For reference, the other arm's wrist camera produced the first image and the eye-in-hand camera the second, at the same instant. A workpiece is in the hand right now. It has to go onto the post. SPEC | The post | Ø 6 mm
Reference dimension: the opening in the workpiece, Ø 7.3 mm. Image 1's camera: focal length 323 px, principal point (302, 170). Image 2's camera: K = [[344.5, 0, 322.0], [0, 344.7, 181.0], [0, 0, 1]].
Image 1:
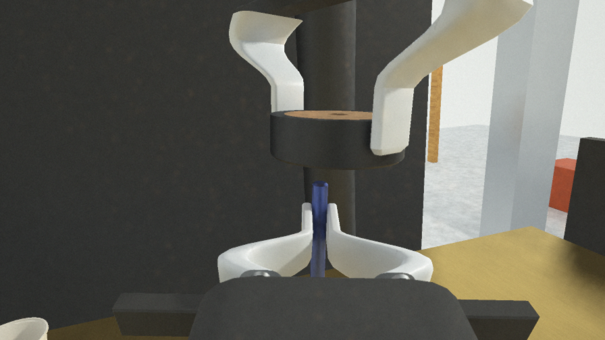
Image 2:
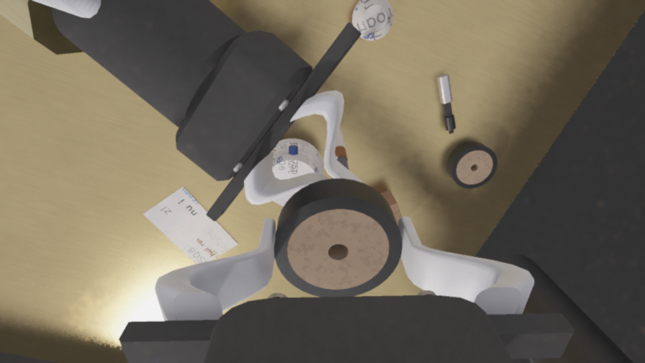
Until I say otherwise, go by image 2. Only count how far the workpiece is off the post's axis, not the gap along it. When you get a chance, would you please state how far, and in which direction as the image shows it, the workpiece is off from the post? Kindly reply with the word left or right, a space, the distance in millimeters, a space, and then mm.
left 6.9 mm

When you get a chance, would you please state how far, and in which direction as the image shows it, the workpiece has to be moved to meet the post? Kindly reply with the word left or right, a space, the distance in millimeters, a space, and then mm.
right 6.9 mm
